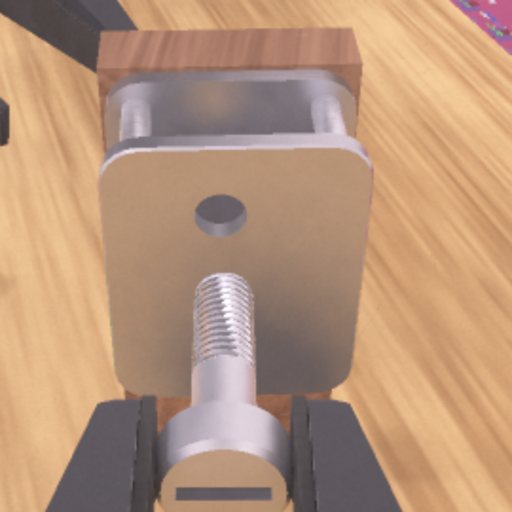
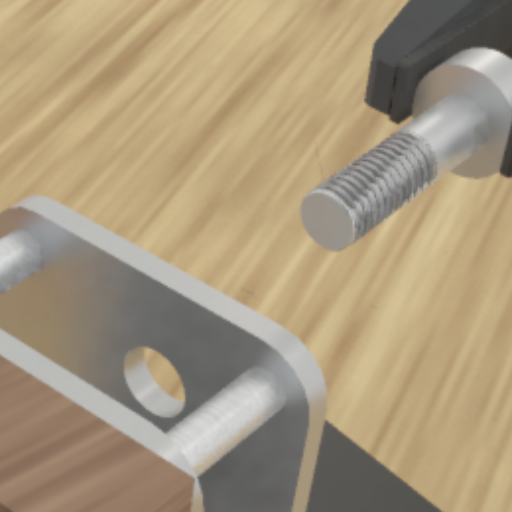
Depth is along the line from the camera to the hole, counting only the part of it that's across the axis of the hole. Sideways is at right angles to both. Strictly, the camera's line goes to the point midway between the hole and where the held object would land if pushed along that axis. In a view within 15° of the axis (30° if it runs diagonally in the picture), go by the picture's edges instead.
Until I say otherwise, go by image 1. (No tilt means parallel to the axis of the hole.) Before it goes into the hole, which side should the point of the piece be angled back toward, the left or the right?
It should be angled back toward the left.
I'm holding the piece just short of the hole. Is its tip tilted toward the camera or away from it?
Away from the camera.
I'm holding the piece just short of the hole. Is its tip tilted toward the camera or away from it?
Away from the camera.
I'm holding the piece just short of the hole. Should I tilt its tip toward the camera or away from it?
Toward the camera.
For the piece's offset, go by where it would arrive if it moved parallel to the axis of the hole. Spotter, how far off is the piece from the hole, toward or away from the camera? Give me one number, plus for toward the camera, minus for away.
+7 mm
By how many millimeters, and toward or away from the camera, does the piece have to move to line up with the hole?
7 mm away from the camera.
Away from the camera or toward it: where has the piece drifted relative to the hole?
Toward it
